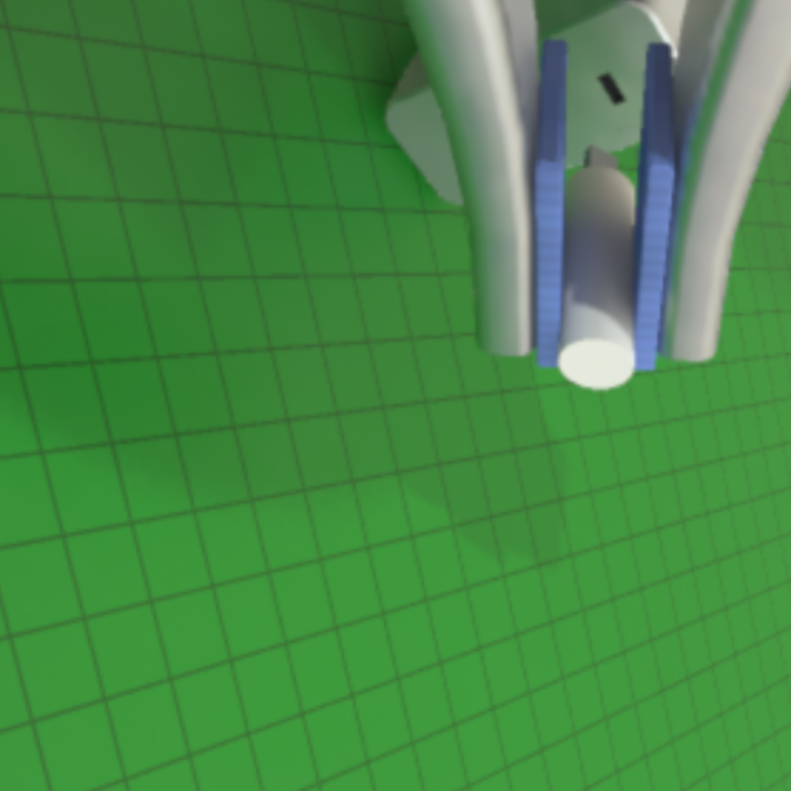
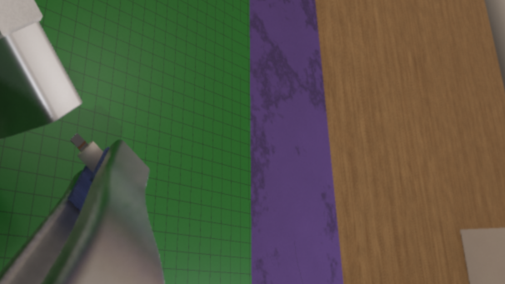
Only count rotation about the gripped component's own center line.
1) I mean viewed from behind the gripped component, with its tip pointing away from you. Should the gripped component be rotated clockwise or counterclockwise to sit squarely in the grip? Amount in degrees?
Counterclockwise, 31°
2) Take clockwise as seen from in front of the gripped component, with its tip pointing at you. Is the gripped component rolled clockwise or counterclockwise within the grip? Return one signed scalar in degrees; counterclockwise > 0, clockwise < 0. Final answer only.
31
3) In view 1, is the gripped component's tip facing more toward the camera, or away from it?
Away
